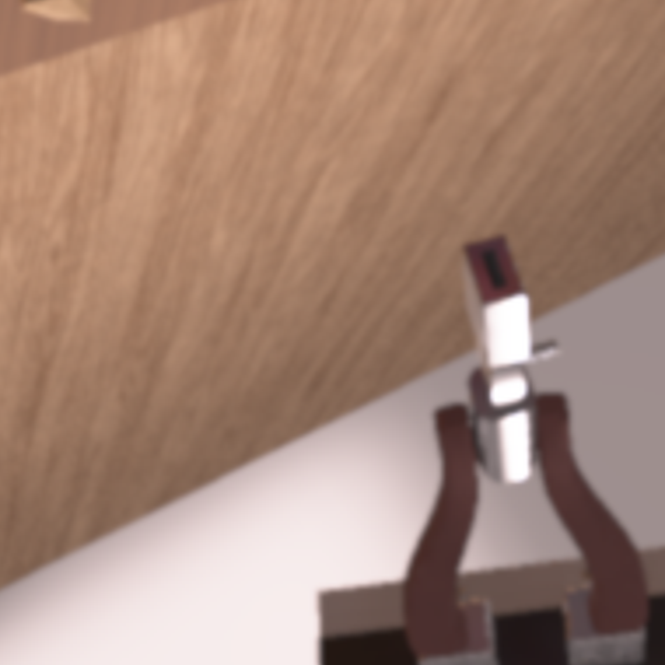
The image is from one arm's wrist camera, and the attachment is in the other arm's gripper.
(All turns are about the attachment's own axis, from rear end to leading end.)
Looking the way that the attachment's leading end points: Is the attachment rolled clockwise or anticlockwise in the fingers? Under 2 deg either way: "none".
Clockwise

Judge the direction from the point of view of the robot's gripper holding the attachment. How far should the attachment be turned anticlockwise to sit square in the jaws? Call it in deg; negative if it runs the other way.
10

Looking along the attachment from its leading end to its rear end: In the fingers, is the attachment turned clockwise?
No

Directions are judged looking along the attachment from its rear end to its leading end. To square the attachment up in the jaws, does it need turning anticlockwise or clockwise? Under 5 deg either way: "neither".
Anticlockwise

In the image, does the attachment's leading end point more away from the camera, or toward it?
Toward
